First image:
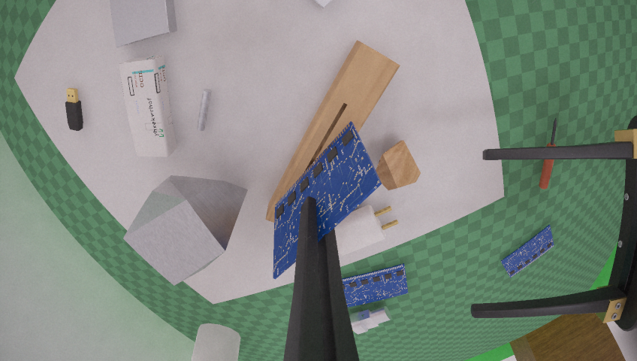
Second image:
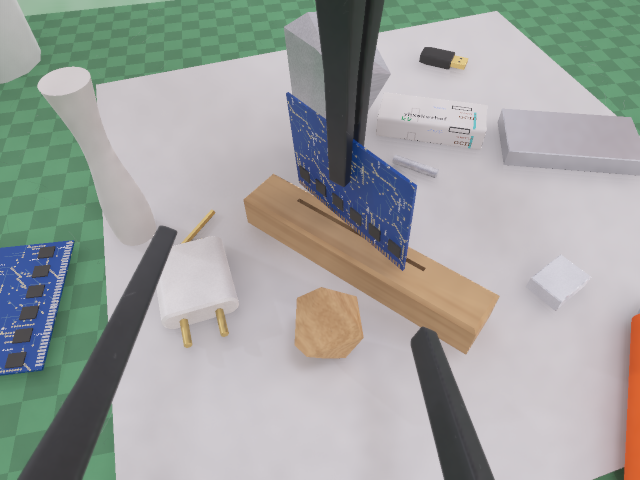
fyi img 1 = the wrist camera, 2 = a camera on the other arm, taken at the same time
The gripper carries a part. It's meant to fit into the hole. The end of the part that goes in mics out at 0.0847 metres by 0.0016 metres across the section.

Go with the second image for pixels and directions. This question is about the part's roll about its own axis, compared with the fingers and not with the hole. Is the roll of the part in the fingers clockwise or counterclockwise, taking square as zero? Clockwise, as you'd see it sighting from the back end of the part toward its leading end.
Clockwise
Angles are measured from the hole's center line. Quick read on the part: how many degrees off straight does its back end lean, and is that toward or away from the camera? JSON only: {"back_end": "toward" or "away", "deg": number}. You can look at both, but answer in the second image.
{"back_end": "toward", "deg": 4}
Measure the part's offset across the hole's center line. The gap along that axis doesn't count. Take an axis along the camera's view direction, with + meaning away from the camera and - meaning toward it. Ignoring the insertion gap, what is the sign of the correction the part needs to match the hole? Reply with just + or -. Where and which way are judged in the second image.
-
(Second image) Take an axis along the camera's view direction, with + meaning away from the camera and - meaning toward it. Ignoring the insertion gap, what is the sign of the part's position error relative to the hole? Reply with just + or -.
+
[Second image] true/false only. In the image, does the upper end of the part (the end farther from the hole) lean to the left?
true
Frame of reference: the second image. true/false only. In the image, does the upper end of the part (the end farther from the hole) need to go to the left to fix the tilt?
false
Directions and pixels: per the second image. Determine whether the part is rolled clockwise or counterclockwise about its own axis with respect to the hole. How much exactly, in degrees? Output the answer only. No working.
12 degrees clockwise
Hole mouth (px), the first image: (314,157)
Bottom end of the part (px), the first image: (310,166)
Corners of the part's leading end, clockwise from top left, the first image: (348,123), (350,124), (278,204), (276,203)
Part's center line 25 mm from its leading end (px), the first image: (313,189)
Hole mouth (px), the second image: (357,232)
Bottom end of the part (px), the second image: (348,223)
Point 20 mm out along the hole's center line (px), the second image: (359,208)
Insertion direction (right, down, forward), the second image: [0.02, 0.63, 0.78]
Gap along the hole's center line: 3.4 mm
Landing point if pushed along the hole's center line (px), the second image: (347,227)
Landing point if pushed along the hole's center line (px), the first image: (310,164)
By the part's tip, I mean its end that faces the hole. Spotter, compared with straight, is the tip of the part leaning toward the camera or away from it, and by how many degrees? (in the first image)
Toward the camera, 2°
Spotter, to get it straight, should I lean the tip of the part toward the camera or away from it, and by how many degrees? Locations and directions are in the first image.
Away from the camera, 2°
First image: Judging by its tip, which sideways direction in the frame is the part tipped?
Left
